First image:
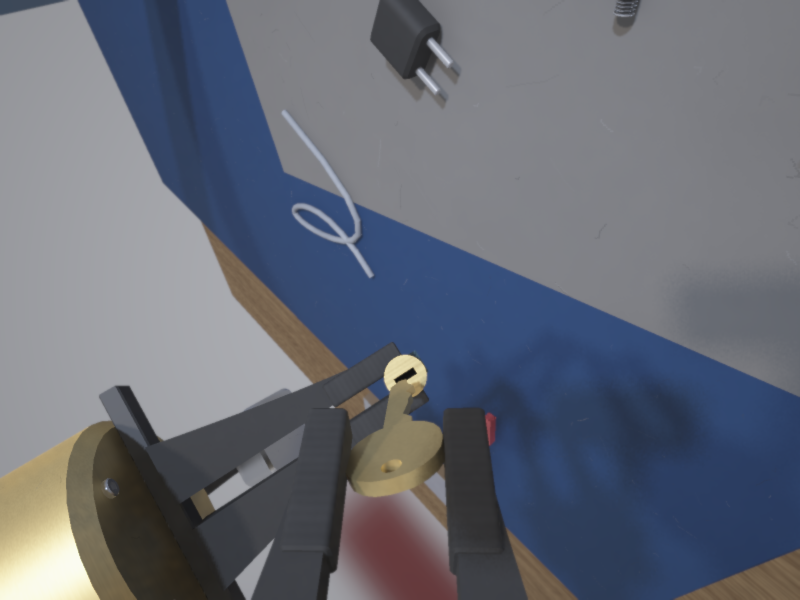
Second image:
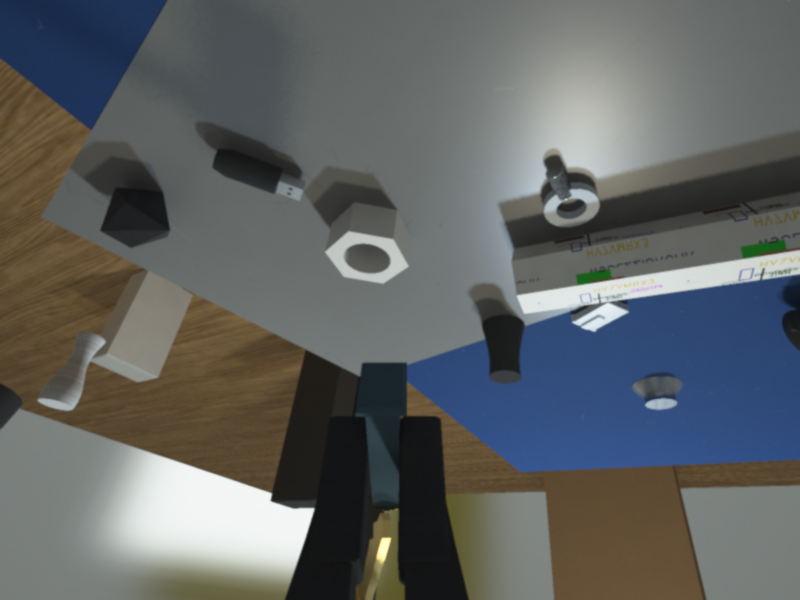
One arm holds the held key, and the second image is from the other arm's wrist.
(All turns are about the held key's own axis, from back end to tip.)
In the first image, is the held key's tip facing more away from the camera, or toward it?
Away

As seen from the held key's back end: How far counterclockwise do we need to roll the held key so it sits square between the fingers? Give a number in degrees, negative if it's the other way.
-16.0

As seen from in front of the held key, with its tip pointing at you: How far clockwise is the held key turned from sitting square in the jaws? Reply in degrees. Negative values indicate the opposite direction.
+16.0

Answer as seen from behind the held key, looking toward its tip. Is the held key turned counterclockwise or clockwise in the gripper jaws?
Counterclockwise
